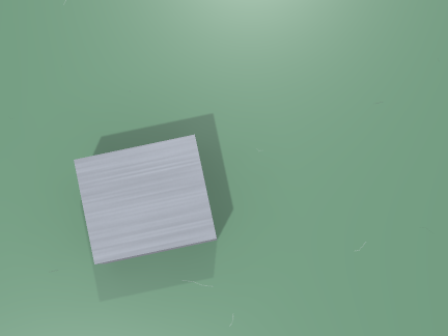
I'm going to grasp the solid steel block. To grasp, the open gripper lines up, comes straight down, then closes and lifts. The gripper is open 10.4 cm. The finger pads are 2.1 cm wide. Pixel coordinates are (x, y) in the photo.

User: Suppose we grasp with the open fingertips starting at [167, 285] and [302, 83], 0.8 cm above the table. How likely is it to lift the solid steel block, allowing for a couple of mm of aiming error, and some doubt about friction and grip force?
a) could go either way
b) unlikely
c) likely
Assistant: b
